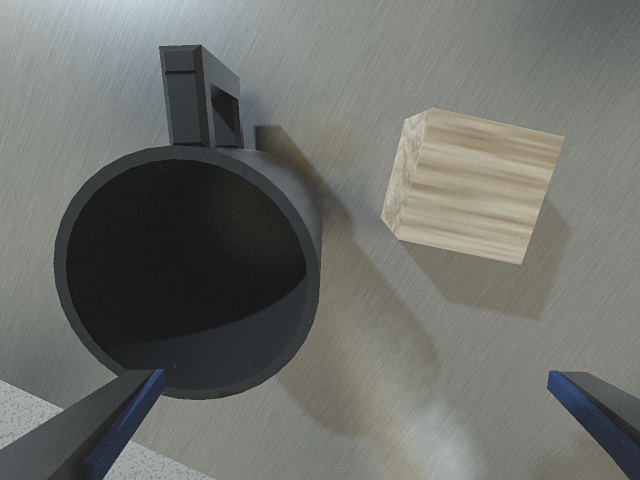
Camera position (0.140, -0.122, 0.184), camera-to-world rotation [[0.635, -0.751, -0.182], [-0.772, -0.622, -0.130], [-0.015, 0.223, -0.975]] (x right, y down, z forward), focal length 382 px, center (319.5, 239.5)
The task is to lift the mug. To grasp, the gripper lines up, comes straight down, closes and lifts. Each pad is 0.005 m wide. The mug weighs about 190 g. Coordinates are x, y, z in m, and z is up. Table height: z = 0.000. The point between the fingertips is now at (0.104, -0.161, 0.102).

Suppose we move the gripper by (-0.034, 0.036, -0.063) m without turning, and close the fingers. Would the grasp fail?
No

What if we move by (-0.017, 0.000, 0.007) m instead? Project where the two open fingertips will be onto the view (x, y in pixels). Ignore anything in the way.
(114, 442) and (510, 444)

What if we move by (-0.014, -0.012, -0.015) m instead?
(193, 406) and (510, 407)

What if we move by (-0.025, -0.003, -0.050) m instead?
(188, 352) and (428, 353)
